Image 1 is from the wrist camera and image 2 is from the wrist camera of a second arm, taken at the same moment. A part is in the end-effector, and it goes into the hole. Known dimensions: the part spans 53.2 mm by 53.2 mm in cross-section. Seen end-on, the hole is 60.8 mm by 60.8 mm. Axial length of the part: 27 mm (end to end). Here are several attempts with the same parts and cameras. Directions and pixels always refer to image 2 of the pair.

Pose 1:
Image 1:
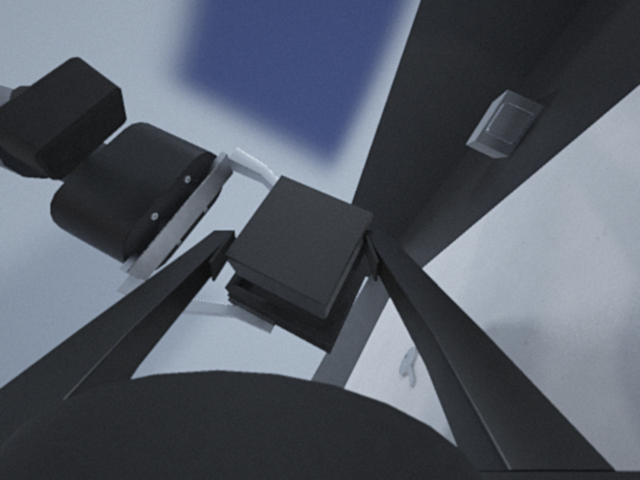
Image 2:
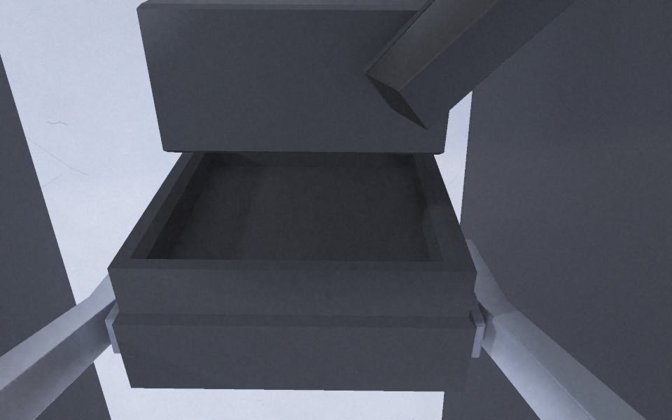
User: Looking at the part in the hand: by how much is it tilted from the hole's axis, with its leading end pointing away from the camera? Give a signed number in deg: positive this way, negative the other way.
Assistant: 0
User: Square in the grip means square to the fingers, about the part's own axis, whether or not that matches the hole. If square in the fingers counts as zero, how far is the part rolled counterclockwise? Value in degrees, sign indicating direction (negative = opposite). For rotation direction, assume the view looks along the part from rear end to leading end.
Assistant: -27
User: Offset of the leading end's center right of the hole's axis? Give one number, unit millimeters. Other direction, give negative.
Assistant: +2
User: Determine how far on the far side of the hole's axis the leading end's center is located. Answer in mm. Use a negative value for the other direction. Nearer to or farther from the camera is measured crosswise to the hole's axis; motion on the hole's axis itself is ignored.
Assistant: +1

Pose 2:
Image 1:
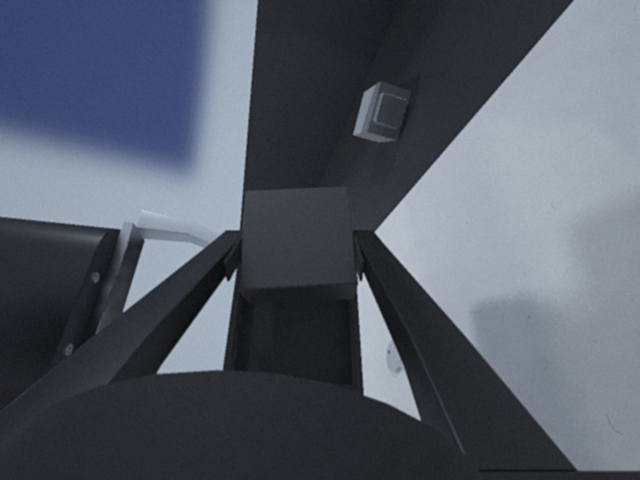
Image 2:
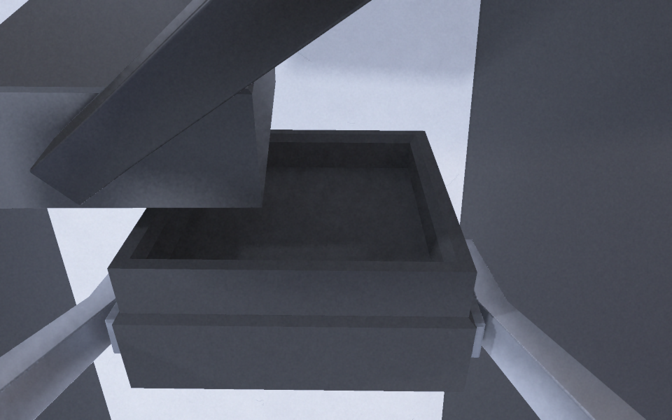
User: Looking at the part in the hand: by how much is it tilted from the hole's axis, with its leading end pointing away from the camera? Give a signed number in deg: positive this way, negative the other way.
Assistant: +11
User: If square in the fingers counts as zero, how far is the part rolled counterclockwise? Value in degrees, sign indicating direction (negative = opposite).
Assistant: +3
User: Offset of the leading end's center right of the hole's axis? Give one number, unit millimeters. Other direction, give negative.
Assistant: -34

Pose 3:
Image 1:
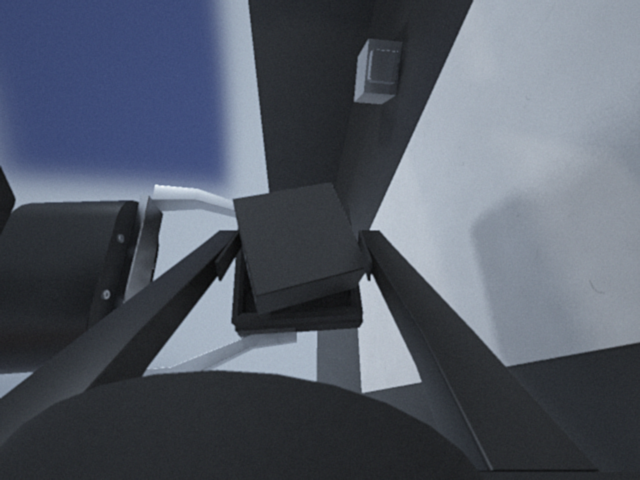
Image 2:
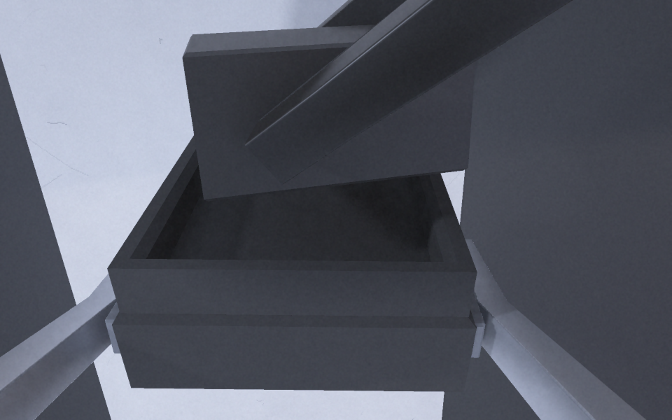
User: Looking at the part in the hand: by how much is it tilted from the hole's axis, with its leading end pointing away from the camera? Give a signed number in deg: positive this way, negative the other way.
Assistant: -8
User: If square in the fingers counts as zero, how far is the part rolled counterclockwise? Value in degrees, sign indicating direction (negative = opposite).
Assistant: +19
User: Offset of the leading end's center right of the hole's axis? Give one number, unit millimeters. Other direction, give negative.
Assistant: +3
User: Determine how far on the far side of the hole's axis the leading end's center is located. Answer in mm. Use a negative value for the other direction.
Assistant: 0

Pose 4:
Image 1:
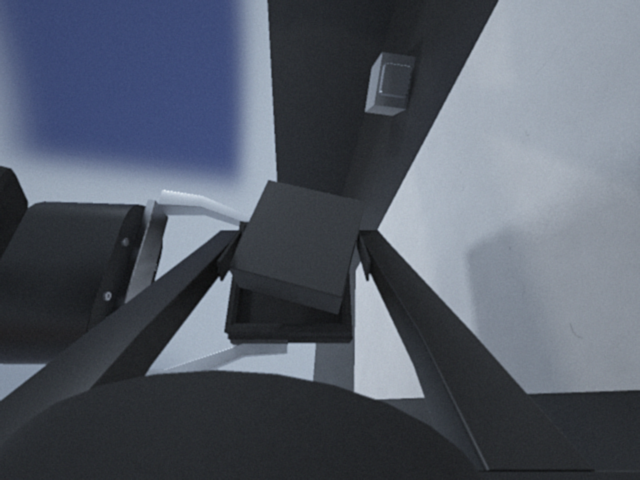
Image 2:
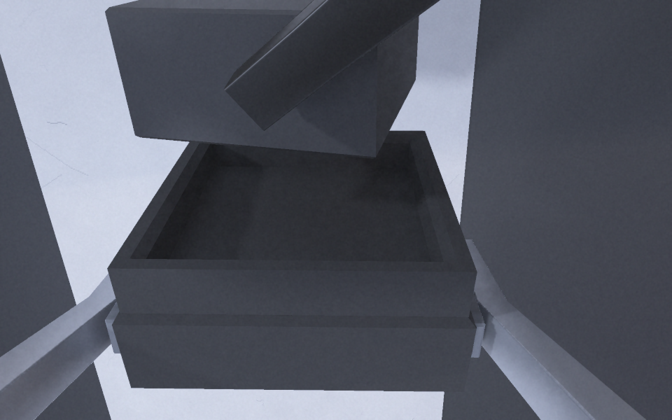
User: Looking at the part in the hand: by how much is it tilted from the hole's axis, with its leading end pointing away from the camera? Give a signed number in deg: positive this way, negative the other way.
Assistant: -1
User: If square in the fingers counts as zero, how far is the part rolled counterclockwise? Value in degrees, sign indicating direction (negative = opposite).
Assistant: -15
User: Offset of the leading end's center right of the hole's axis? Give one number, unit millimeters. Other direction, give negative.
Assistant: -2
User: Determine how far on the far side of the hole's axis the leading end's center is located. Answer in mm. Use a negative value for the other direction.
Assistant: +8

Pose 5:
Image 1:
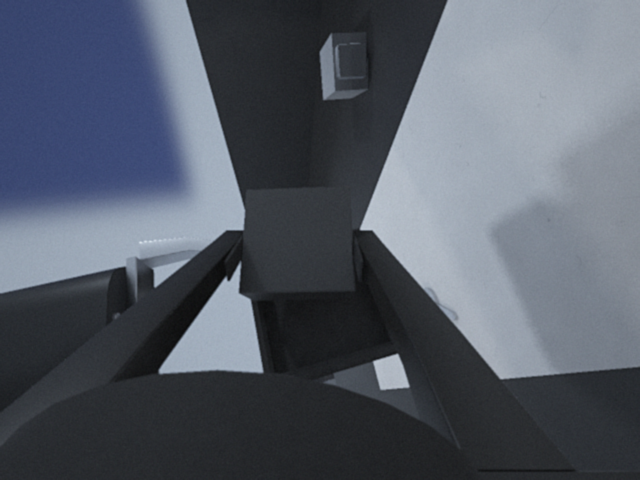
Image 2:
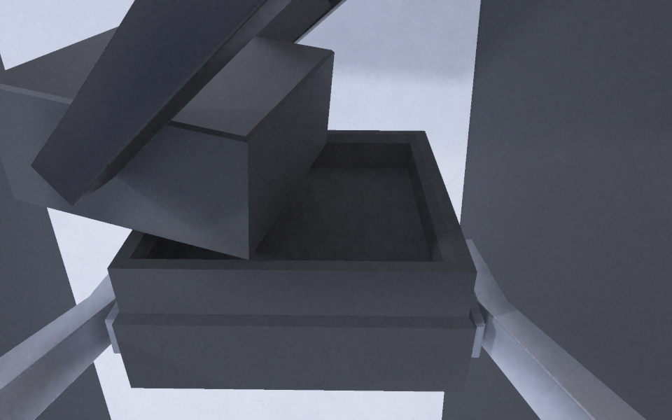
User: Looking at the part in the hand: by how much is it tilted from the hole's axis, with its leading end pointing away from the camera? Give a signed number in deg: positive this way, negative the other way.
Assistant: +5
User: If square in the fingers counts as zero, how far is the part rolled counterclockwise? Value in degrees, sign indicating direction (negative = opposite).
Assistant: +1
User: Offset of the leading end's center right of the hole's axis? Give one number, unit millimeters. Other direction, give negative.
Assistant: -27
